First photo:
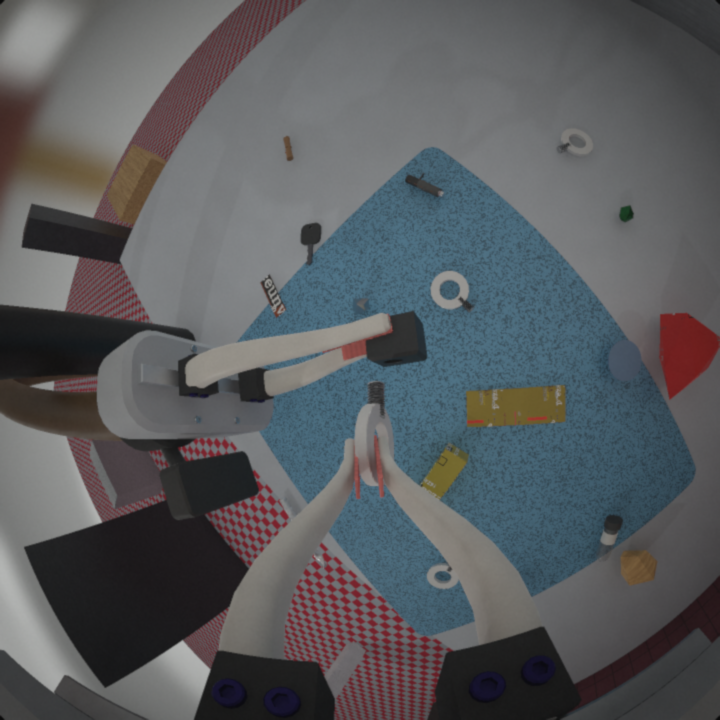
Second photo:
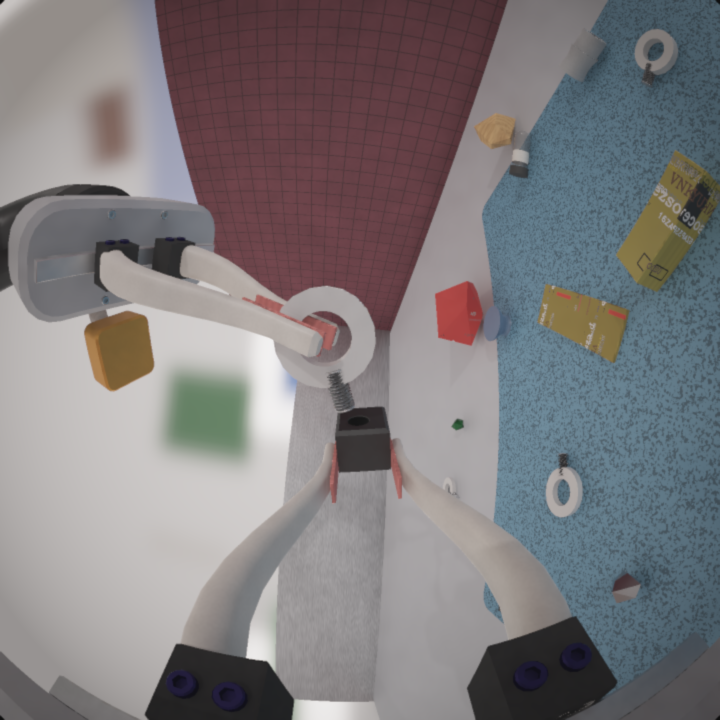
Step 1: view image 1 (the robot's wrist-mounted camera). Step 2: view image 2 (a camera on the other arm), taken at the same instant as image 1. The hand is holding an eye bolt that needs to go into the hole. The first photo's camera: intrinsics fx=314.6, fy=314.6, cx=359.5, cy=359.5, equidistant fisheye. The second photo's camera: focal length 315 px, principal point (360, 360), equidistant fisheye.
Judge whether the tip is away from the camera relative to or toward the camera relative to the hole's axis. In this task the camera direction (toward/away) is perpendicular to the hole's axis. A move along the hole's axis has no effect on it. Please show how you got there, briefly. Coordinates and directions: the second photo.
The second photo: tip at (345, 407), hole at (358, 420)
The first photo: tip at (376, 383), hole at (393, 361)
Let g be the gap along the axis, d the offset away from the second photo's camera, and s the offset to the right in the second photo
s ≈ -4.7 mm
In the second photo it looks 5.0 mm out along the axis: 0.89 g + 0.45 d + 0.01 s = 5.0
In the first photo it looks -8.8 mm across the axis (right is positive): 0.95 d + 0.31 s = -8.8
Solving: g = 9.6 mm, d = -7.7 mm
So: Toward
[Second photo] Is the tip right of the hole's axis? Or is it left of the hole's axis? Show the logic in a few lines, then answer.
Tip at (345, 407), hole at (358, 420)
Gap along the axis ≈ 9.5 mm
Pushed straight in, it lands at (347, 430)
Its miss has a component of 11.8 px left
Scale that way ≈ 2.54 px/mm
Offset = 11.8 / 2.54 = 4.6 mm
So: Left
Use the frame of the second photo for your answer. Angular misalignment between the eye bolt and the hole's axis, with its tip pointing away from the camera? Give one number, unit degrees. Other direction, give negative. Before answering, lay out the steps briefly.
If it were straight, the eye bolt would be seen about 66° from end-on
It's seen about 66° from end-on
Its rear end leans 66 - 66 = 0°
So: 0
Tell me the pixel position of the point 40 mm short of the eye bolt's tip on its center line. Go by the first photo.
(376, 474)
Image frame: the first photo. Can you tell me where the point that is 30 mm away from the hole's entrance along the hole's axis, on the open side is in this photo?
(399, 427)
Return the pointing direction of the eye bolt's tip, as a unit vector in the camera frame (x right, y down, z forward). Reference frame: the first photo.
[0.00, -0.93, 0.37]
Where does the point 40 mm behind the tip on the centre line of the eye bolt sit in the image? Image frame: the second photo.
(313, 303)
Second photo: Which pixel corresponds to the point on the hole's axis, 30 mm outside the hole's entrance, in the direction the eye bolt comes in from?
(353, 348)
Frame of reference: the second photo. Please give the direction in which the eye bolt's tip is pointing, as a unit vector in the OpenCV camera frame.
[0.26, 0.93, 0.28]
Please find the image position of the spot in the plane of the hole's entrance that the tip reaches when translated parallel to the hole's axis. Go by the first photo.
(374, 362)
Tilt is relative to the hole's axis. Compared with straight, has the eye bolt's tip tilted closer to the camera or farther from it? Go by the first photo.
Farther from the camera.
